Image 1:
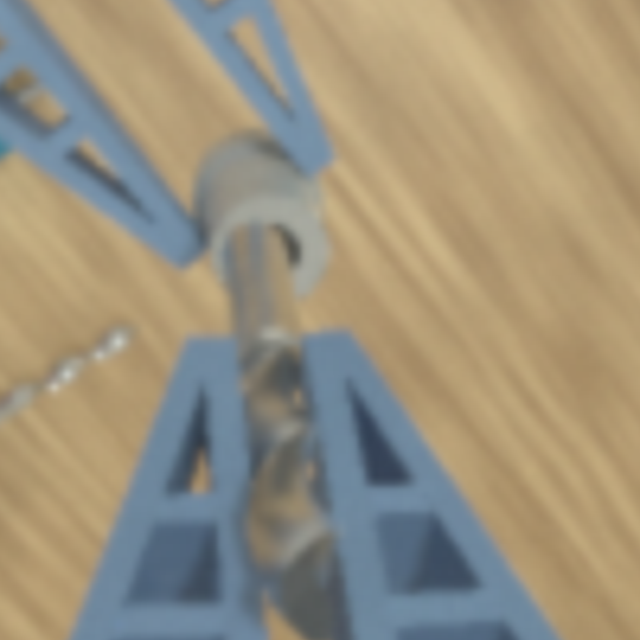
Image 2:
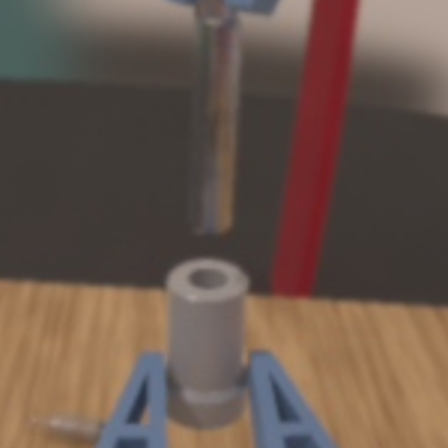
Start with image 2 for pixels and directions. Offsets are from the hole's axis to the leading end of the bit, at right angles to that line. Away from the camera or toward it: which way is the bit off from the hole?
toward
